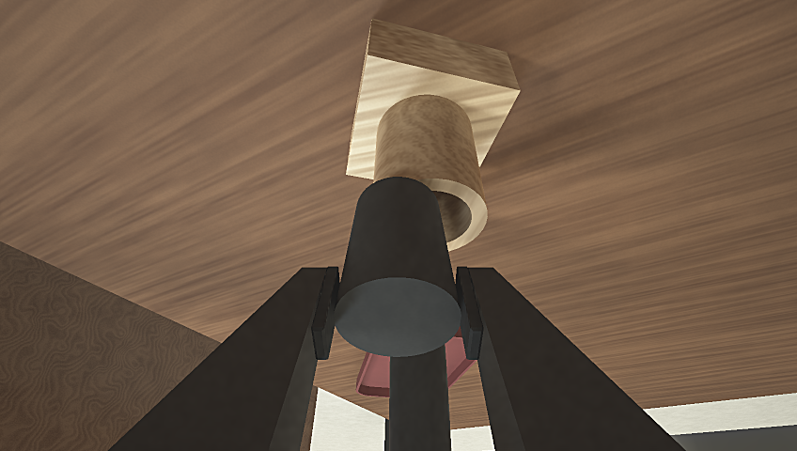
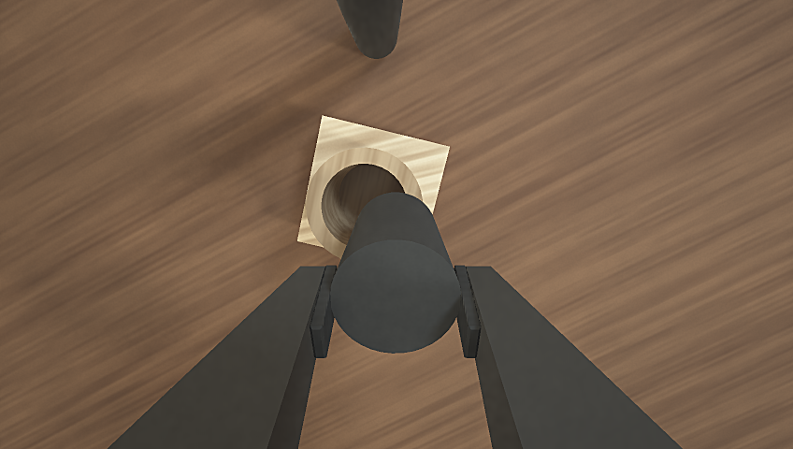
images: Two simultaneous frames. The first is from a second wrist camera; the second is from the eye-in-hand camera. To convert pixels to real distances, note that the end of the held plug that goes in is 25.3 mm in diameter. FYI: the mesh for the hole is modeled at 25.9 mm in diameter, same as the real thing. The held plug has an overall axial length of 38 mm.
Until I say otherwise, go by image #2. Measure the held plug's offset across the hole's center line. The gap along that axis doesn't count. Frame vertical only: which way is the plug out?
Toward the bottom
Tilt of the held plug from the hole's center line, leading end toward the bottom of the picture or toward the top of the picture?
up
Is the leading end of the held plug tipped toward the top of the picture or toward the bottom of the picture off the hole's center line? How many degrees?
11.3 degrees up
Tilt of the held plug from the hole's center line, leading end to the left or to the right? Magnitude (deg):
0.4 degrees right
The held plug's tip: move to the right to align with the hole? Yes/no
no
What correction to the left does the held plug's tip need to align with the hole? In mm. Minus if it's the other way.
9.4
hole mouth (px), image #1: (428, 220)
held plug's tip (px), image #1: (397, 211)
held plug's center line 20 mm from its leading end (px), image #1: (397, 261)
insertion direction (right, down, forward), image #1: [0.01, -0.77, 0.64]
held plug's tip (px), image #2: (395, 230)
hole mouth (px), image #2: (364, 207)
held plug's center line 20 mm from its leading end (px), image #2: (395, 260)
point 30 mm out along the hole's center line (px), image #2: (354, 223)
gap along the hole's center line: 2.5 mm
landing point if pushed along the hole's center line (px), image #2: (395, 229)
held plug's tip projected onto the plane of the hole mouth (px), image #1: (397, 205)
